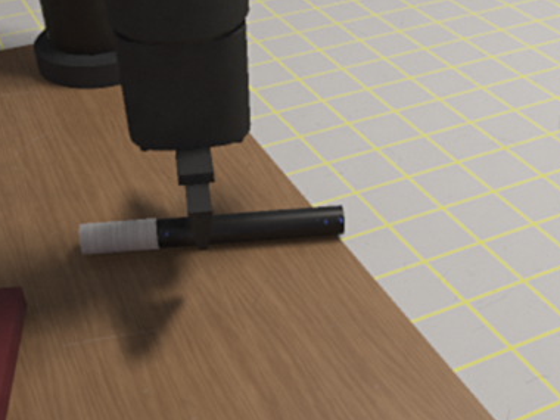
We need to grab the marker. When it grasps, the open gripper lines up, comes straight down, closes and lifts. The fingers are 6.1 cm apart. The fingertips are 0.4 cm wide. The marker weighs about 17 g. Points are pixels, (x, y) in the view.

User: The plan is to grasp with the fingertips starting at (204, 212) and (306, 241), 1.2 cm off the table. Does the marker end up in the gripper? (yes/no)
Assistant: no
